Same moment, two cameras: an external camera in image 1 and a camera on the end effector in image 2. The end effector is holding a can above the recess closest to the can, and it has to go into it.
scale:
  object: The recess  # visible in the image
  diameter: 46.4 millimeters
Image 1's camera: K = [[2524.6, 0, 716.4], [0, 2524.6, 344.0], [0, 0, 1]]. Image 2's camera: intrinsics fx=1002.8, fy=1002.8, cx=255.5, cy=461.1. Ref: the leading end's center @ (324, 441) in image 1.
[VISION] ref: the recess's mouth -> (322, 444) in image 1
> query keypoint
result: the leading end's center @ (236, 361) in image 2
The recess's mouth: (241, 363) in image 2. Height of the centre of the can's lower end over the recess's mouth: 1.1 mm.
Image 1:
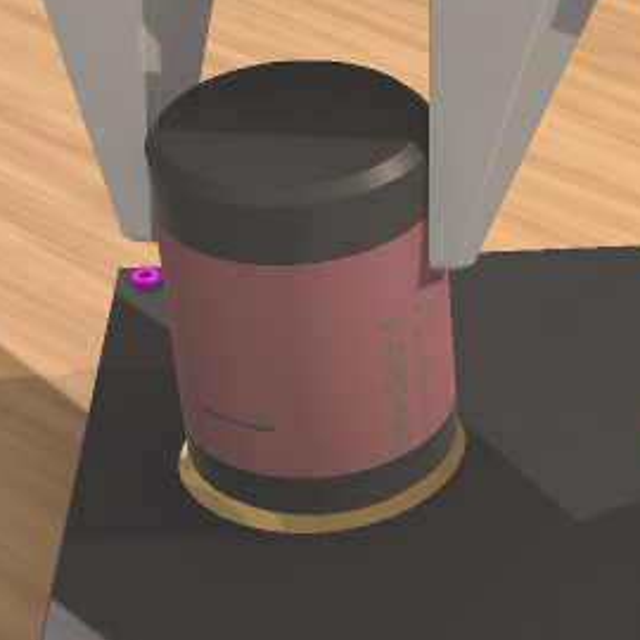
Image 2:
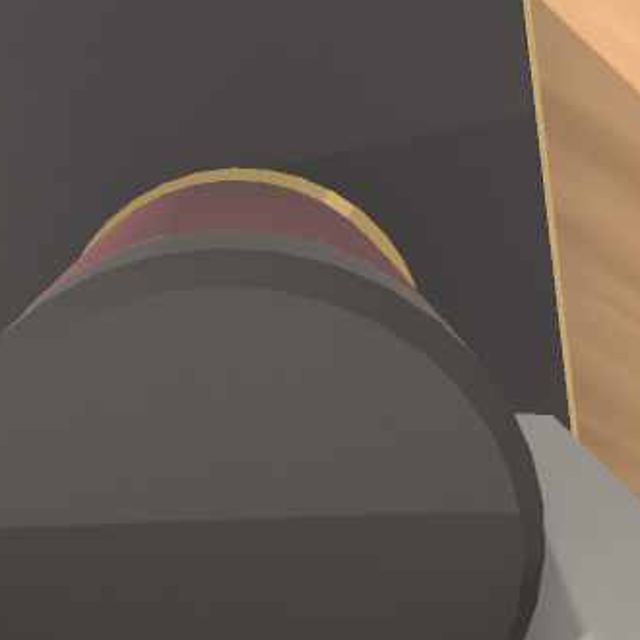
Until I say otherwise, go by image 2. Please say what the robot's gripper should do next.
It's lined up and straight, so guide it straight in.
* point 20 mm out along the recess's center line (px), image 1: (311, 342)
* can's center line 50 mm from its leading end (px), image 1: (296, 173)
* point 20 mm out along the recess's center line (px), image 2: (240, 411)
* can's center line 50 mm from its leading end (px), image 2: (231, 526)
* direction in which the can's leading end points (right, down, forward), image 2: [-0.01, -0.34, 0.94]
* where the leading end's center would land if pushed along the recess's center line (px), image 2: (236, 359)
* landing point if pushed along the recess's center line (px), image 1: (325, 446)
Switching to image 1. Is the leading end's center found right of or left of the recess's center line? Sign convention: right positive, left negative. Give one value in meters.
0.000
